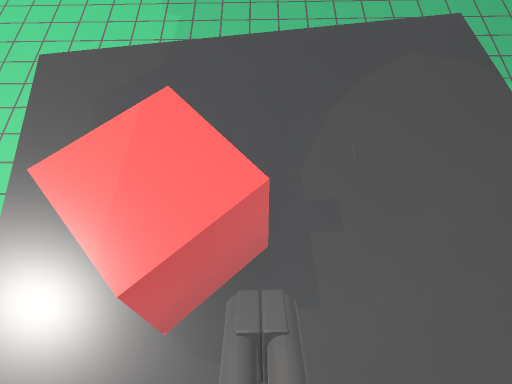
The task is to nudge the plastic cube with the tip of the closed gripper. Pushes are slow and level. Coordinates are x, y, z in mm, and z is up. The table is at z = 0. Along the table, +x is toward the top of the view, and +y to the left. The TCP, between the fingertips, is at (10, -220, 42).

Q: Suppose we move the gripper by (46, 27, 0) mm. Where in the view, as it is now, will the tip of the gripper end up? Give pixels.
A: (189, 189)

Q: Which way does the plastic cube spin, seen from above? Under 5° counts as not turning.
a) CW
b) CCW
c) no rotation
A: b
